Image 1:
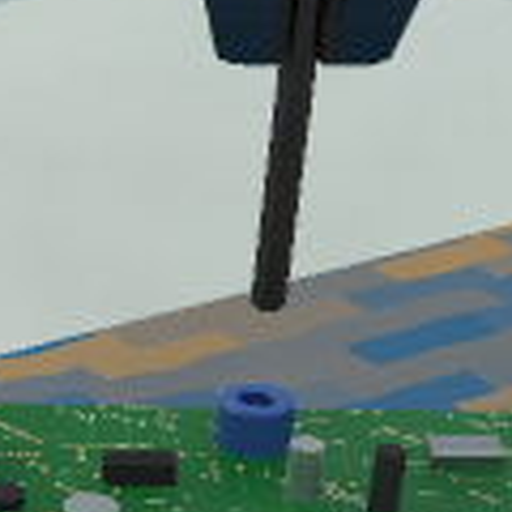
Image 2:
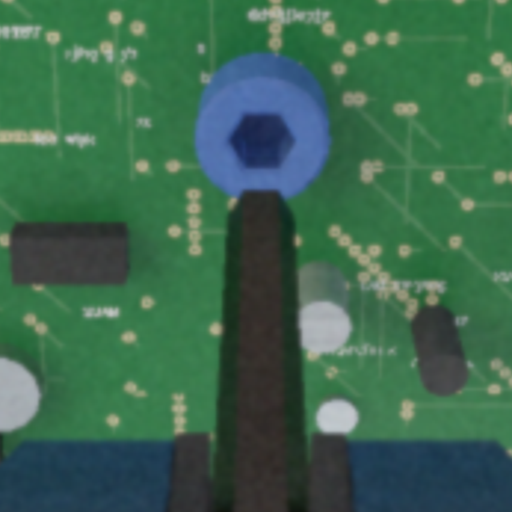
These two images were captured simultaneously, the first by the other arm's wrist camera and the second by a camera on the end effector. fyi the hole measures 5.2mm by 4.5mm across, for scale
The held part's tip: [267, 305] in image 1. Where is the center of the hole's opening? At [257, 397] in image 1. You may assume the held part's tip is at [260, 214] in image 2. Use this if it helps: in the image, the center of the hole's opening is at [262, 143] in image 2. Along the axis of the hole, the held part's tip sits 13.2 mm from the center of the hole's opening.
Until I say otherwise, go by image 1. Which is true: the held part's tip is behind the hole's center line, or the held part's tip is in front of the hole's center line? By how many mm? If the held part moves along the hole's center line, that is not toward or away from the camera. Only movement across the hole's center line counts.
0.0 mm
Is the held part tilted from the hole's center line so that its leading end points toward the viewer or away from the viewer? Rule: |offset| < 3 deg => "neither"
neither
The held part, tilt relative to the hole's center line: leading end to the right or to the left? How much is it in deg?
Left, 1 deg
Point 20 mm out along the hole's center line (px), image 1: [273, 256]
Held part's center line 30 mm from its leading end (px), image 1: [296, 78]
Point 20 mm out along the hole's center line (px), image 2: [259, 258]
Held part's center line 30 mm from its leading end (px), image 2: [260, 473]
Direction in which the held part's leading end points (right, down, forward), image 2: [0.00, -0.39, 0.92]
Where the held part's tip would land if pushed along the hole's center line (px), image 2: [262, 143]
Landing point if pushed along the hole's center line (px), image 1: [257, 397]
